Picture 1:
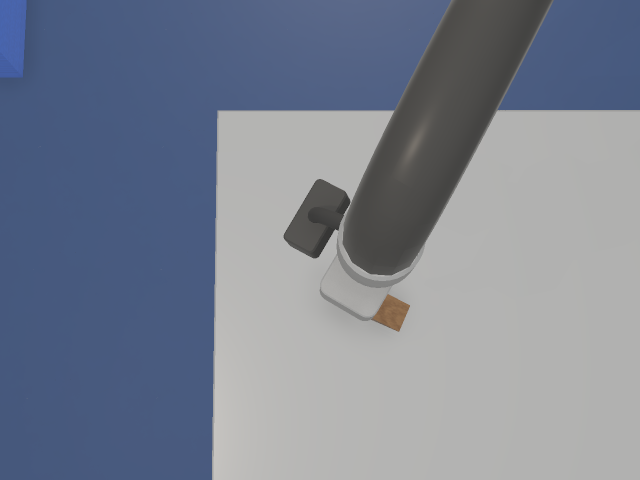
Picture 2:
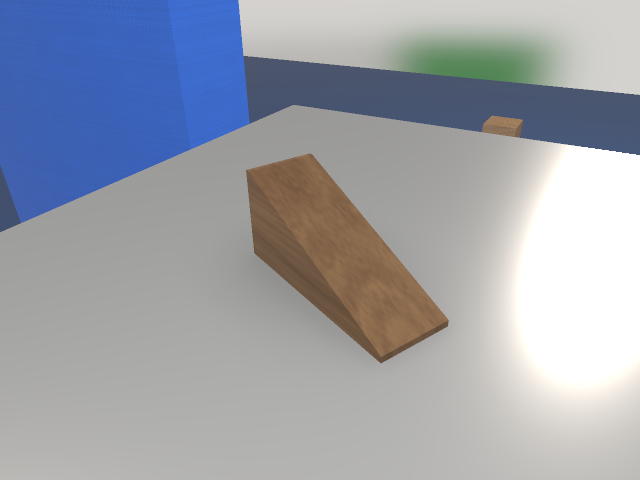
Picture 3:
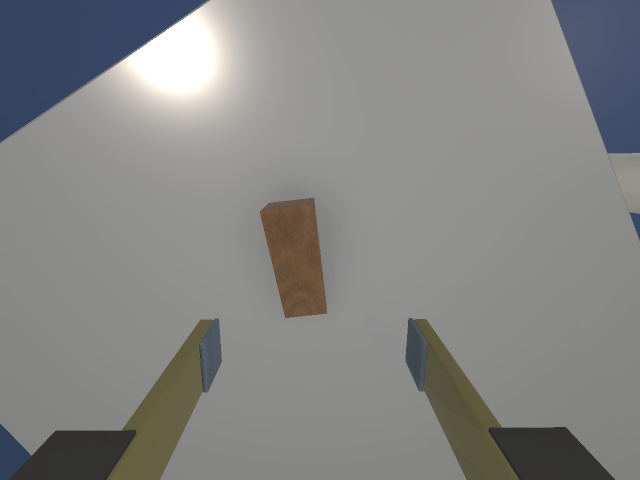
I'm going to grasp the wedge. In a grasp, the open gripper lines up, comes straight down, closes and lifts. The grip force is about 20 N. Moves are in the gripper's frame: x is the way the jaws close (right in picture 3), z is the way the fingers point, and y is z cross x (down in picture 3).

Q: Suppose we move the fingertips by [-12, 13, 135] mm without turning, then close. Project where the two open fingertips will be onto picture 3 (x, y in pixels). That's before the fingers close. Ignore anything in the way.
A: [255, 258] and [338, 258]

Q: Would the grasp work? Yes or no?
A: Yes

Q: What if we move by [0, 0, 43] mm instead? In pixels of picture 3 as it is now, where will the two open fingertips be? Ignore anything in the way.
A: [247, 289] and [380, 289]

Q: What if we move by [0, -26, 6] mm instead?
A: [220, 256] and [406, 256]

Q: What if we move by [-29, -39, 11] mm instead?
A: [132, 214] and [317, 215]

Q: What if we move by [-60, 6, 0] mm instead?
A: [35, 357] and [222, 357]
